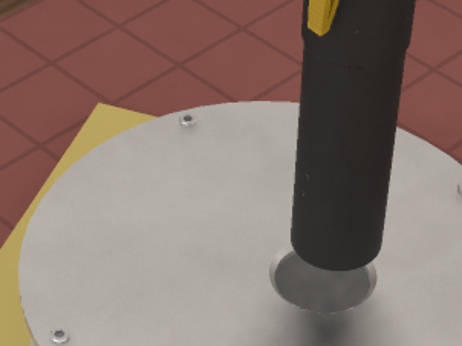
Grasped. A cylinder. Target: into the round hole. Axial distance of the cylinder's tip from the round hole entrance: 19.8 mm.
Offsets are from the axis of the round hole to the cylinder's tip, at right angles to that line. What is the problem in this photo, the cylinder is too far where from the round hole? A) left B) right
B
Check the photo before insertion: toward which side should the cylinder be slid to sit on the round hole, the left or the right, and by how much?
The left, 3 mm
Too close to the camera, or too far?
Too close.
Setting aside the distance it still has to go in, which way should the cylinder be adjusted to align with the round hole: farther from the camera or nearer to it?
Farther
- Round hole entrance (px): (323, 274)
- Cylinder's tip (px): (336, 238)
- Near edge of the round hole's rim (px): (319, 308)
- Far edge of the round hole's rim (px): (326, 241)
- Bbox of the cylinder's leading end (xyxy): [290, 207, 381, 271]
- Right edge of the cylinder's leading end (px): (381, 243)
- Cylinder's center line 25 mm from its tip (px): (341, 185)
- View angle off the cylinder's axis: 46°
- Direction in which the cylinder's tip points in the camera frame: [-0.02, 0.72, 0.69]
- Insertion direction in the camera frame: [-0.02, 0.72, 0.69]
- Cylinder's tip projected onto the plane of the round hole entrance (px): (332, 279)
